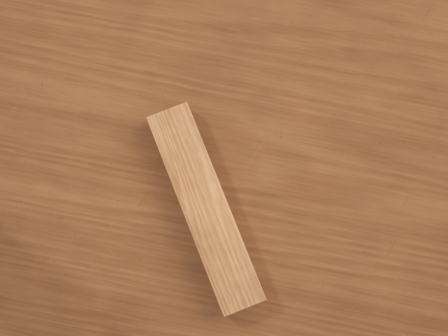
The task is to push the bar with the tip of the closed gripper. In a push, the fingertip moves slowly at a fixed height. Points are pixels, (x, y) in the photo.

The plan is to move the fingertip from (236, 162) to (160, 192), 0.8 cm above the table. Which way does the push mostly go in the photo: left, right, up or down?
left

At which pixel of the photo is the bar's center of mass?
(204, 207)

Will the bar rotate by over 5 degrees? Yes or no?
Yes
